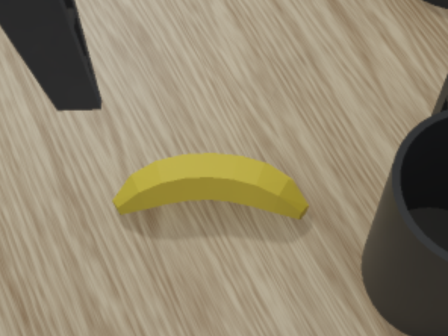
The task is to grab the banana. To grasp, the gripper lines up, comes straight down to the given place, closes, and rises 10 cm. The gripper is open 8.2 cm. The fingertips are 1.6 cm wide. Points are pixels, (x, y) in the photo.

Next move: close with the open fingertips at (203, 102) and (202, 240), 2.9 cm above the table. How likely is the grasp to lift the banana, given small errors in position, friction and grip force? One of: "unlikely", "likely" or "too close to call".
unlikely
